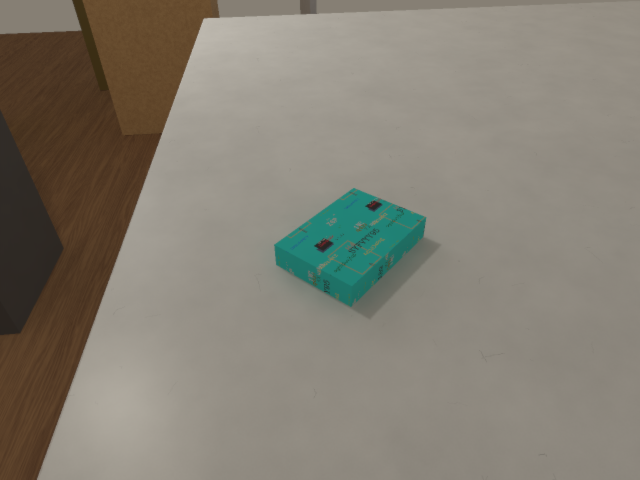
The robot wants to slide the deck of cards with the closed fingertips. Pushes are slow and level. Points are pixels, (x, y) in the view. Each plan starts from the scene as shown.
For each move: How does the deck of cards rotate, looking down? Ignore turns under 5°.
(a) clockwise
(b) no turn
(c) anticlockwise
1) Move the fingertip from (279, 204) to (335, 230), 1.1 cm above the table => b
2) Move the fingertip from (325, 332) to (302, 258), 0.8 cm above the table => a
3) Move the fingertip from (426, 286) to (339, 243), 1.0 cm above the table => a
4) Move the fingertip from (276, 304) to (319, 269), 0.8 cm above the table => b
